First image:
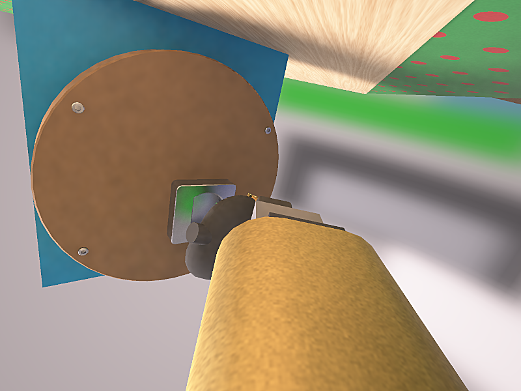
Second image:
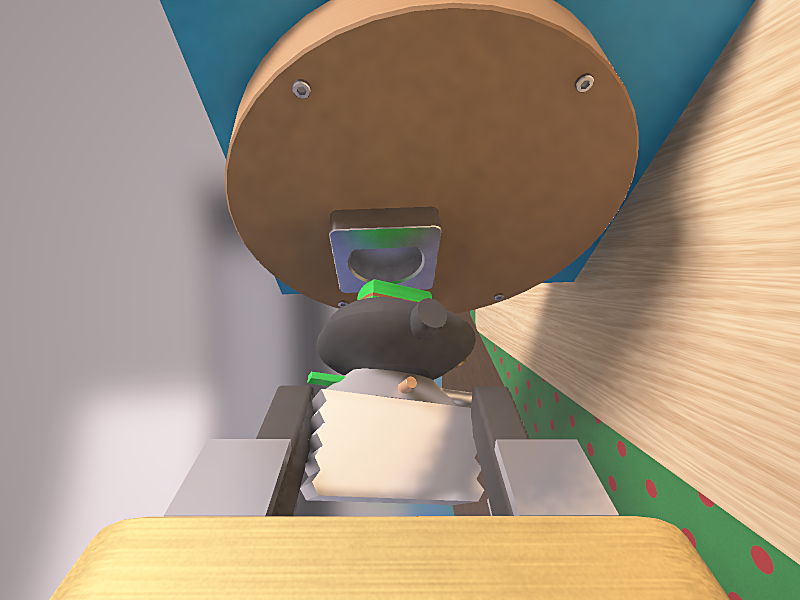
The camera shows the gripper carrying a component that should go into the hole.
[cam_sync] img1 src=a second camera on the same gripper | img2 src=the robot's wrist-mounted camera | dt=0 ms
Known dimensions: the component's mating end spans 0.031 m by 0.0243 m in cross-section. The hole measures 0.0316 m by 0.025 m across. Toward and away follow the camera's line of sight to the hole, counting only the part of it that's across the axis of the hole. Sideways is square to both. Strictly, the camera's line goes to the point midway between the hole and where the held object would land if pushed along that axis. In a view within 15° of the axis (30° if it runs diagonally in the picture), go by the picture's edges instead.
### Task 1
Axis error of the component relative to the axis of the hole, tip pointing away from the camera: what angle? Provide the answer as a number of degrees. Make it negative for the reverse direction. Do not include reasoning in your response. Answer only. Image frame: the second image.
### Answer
-2

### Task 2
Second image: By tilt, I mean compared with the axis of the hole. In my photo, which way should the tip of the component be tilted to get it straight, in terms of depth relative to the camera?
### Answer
Away from the camera

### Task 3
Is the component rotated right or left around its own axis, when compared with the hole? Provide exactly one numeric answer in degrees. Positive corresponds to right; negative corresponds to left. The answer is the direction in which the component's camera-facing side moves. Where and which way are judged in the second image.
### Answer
+22

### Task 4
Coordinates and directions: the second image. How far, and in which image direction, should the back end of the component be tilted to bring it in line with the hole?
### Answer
3° to the right

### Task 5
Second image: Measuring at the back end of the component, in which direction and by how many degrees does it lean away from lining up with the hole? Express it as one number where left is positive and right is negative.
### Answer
+3°

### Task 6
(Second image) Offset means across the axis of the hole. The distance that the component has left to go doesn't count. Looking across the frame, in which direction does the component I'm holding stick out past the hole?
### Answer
To the right.

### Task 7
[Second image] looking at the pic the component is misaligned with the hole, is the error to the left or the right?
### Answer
to the right
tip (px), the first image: (216, 221)
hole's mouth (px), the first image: (205, 213)
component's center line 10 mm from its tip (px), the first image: (224, 229)
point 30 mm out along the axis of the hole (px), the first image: (224, 235)
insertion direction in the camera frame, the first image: [-0.56, -0.41, 0.73]
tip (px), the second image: (394, 295)
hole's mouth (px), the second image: (386, 263)
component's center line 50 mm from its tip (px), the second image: (394, 415)
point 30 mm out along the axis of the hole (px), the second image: (389, 323)
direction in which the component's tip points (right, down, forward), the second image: [0.00, -0.86, 0.51]
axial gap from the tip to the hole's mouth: 16.4 mm
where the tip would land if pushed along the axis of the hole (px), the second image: (392, 264)
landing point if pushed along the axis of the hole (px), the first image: (207, 210)
